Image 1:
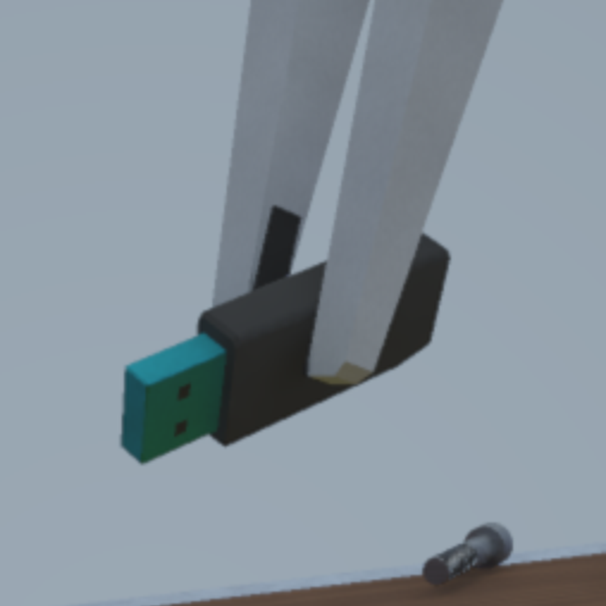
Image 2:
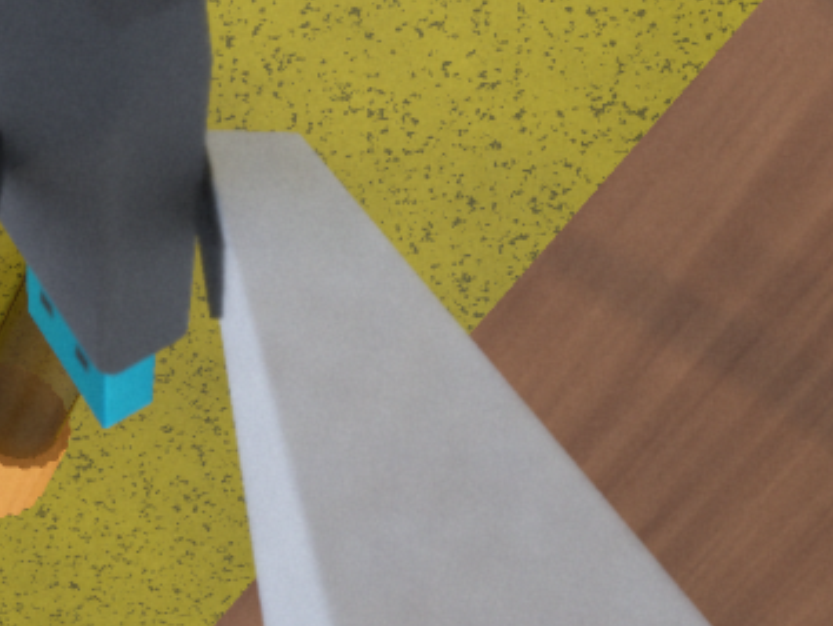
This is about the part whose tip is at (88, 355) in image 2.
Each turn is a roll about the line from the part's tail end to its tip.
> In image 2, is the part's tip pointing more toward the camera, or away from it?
Away
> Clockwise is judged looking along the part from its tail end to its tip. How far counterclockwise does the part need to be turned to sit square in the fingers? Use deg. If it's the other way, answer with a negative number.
-31.7
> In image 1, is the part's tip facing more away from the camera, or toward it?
Toward
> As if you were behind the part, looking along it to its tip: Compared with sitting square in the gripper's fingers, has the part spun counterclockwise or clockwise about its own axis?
Counterclockwise
